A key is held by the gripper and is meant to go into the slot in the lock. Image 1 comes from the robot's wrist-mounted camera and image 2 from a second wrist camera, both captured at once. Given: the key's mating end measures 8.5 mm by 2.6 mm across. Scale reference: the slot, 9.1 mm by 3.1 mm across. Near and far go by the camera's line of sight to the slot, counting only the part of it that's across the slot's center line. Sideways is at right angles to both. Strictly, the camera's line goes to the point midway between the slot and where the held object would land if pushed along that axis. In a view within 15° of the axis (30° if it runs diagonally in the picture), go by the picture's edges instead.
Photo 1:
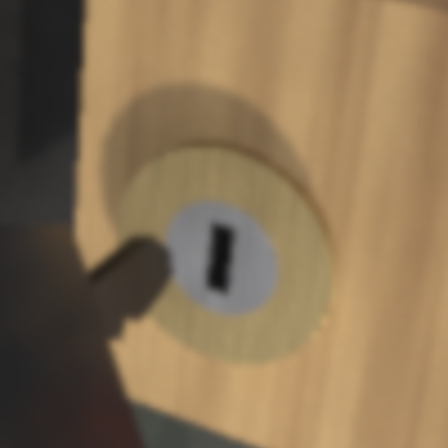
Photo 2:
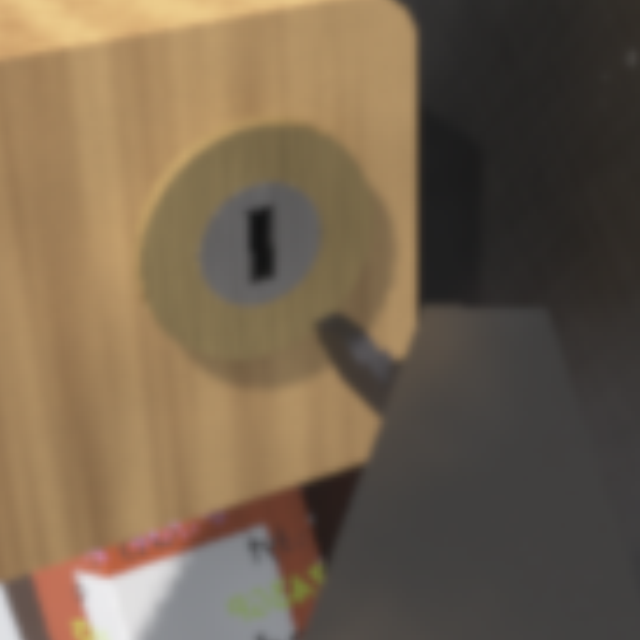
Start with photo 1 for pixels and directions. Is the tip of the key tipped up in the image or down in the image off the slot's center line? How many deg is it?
0 degrees
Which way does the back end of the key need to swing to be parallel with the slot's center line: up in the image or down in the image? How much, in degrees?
0 degrees
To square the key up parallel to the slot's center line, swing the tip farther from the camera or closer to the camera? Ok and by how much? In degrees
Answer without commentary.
Closer, 1 degree
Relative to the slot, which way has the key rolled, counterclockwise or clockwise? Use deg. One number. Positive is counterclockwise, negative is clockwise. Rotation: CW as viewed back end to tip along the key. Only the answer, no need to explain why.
13
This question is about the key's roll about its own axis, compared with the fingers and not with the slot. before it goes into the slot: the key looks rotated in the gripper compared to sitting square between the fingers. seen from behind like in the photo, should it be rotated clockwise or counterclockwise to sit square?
clockwise
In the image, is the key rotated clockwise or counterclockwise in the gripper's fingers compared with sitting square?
counterclockwise
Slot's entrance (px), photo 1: (220, 258)
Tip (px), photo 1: (162, 260)
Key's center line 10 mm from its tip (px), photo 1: (117, 297)
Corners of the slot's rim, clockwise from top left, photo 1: (211, 220), (236, 228), (228, 296), (205, 288)
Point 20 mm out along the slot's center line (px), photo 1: (135, 333)
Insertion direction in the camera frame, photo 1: [0.56, -0.41, 0.72]
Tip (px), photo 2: (326, 326)
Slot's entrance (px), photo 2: (261, 244)
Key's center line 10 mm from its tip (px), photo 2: (372, 371)
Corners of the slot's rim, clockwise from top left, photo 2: (245, 210), (272, 203), (276, 278), (250, 285)
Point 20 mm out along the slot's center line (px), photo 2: (349, 325)
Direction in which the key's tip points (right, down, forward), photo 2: [-0.52, -0.47, 0.72]
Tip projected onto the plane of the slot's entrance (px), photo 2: (276, 279)
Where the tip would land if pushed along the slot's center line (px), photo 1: (211, 219)
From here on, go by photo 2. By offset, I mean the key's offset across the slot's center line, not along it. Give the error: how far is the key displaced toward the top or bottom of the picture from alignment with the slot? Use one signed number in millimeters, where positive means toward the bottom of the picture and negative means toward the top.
+1.7 mm
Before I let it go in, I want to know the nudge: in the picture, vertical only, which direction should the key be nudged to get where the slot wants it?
Up
